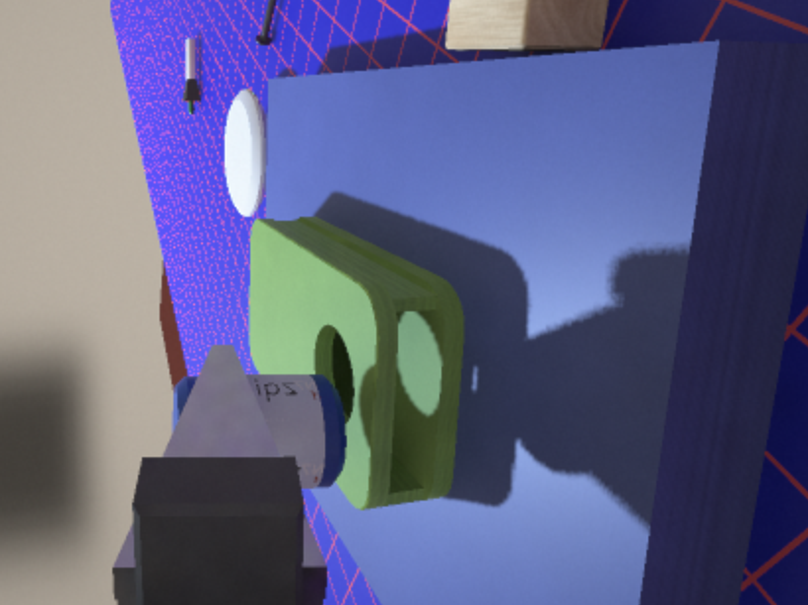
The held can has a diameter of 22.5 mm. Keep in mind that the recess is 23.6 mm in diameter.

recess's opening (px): (332, 374)
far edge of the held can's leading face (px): (320, 428)
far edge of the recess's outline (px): (315, 378)
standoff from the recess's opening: 8 mm
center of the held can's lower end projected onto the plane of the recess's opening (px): (365, 424)

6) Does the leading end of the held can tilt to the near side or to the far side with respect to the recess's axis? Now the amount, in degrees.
near side, 4.5°

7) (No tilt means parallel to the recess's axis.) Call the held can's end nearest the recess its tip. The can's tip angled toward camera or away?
toward

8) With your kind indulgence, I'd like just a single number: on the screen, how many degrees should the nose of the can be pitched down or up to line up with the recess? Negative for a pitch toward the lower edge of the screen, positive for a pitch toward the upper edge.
+4.7°

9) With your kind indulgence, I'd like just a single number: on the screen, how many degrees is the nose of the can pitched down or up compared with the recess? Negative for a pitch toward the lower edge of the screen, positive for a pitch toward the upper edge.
-4.7°

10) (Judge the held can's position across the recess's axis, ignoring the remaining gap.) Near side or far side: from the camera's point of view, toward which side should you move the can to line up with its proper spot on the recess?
Far side

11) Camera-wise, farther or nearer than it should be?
Nearer
